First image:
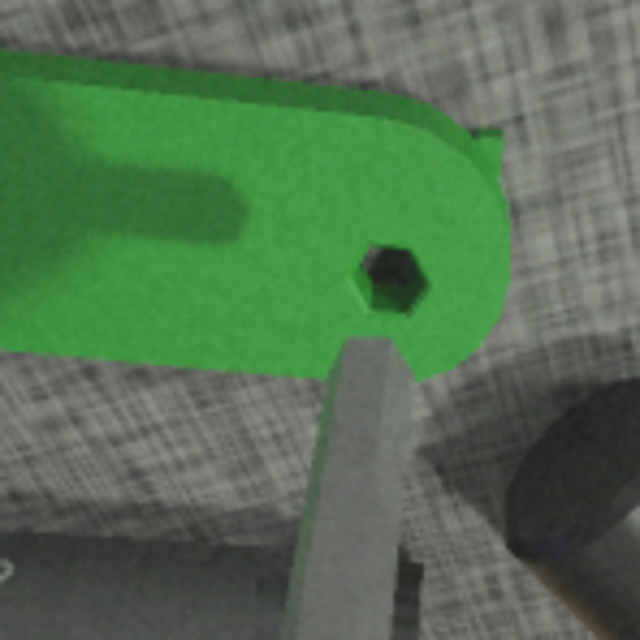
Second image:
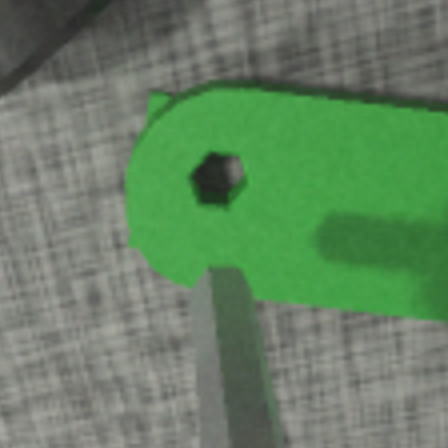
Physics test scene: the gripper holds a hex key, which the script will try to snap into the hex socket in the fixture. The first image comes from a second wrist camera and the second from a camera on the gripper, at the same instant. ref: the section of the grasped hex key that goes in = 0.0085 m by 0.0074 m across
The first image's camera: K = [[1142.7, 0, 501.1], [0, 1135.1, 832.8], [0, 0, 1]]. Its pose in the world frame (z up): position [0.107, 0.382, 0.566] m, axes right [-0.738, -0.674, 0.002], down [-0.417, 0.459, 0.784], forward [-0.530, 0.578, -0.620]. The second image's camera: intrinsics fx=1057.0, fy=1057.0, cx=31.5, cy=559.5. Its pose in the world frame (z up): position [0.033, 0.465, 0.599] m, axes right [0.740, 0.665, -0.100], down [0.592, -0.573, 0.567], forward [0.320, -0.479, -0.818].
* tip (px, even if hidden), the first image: (371, 370)
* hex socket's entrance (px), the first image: (388, 282)
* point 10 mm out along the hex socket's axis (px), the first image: (383, 324)
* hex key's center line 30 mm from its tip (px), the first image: (345, 563)
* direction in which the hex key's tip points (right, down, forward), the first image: [0.00, -0.79, 0.62]
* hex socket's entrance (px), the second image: (220, 180)
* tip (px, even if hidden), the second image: (221, 292)
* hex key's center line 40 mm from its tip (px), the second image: (241, 431)
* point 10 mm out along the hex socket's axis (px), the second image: (223, 199)
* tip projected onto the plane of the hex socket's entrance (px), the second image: (212, 221)
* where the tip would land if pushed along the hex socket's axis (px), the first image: (390, 228)
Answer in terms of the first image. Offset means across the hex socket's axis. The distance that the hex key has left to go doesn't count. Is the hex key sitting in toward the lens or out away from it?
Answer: in
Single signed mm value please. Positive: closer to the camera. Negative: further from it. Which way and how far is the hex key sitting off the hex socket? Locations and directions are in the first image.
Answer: 6
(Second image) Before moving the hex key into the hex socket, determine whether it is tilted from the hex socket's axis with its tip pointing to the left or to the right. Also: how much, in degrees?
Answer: left, 0.3 deg
